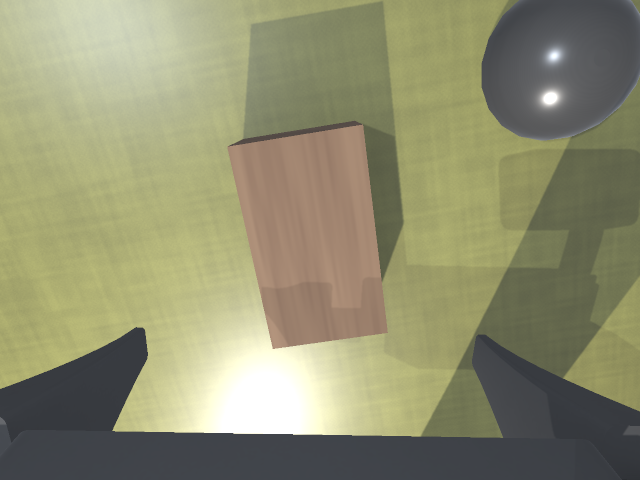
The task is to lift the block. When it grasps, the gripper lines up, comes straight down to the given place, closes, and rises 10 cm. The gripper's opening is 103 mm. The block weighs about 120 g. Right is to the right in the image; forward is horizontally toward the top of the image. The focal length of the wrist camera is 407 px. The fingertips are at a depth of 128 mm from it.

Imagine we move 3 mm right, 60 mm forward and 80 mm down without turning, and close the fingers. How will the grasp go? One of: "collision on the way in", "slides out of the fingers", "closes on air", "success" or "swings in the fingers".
success

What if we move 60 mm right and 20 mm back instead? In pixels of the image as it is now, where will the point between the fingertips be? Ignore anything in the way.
[494, 396]

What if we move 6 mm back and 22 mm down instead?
[312, 326]

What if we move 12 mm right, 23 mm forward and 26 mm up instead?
[360, 323]

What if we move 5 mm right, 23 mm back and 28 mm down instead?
[324, 356]
